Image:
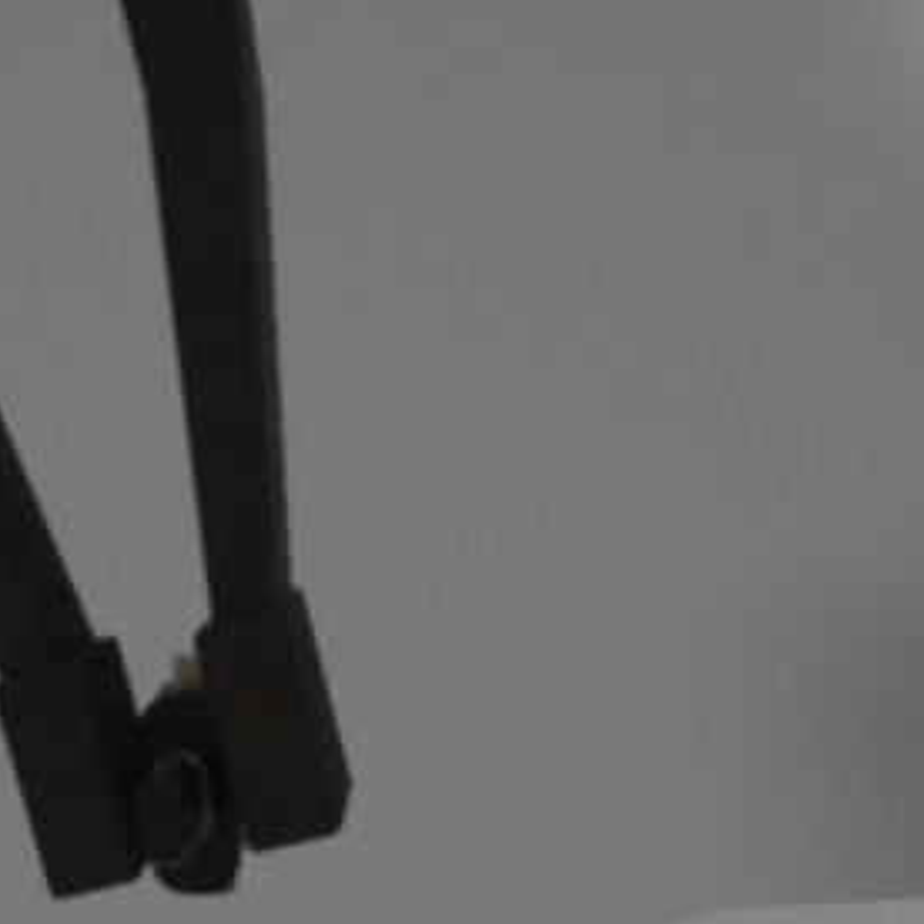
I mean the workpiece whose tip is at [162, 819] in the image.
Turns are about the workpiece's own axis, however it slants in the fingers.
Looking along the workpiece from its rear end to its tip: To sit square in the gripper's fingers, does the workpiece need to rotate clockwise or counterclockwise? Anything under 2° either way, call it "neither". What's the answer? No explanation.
clockwise
